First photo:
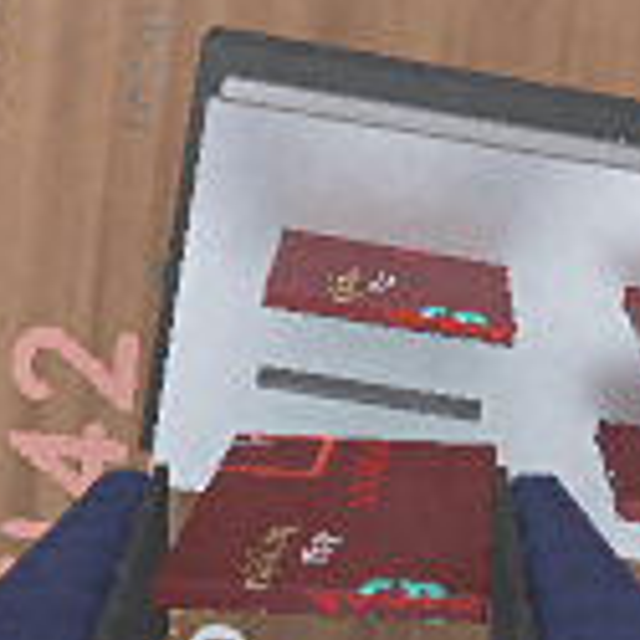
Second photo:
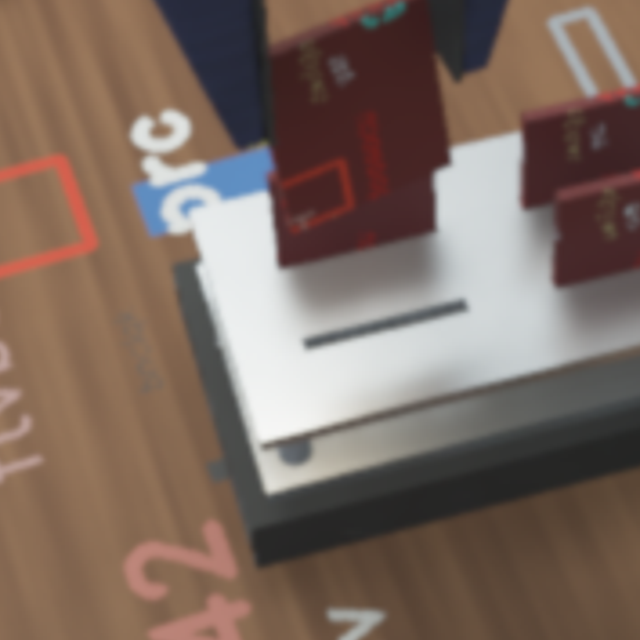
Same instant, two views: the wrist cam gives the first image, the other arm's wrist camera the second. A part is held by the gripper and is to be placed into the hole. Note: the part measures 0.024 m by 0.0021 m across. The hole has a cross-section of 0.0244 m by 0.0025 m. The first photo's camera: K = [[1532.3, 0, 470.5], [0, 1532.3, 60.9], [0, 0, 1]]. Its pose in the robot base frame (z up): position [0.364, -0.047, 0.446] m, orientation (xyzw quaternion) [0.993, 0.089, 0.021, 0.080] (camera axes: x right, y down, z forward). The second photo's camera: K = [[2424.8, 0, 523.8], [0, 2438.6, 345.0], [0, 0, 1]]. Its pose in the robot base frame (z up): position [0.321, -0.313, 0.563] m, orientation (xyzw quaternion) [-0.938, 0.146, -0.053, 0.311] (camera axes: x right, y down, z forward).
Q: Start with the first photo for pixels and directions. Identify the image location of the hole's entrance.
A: [369, 393]
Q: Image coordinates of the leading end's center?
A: [366, 448]
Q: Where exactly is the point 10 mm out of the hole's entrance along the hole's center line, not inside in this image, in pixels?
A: [365, 430]
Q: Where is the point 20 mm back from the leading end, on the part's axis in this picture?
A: [339, 535]
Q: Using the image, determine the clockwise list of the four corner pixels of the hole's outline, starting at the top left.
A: [258, 364], [482, 400], [478, 422], [255, 386]
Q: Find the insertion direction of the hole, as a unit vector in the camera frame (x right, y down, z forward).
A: [-0.03, -0.16, 0.99]
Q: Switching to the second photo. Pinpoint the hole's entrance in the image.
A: [385, 324]
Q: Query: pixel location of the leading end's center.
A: [370, 195]
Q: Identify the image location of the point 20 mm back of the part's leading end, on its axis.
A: [350, 90]
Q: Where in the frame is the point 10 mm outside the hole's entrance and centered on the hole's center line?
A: [383, 281]
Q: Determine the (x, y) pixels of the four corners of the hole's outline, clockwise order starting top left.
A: [300, 338], [465, 297], [470, 311], [304, 352]
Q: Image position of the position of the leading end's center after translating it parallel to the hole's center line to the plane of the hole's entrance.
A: [377, 303]
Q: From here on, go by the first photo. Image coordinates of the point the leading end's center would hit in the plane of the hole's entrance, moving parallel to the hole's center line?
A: [375, 357]
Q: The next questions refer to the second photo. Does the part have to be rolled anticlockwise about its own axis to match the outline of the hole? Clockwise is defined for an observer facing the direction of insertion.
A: No
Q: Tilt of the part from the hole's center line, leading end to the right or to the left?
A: Right
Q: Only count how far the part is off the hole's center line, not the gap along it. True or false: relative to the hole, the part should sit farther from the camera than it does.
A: False
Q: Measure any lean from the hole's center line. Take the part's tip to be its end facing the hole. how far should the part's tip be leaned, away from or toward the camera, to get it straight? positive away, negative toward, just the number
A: +2°
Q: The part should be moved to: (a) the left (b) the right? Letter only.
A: b
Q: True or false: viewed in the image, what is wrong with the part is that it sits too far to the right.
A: False
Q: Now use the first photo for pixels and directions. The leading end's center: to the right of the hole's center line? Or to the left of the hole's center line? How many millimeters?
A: Right, 0.3 mm
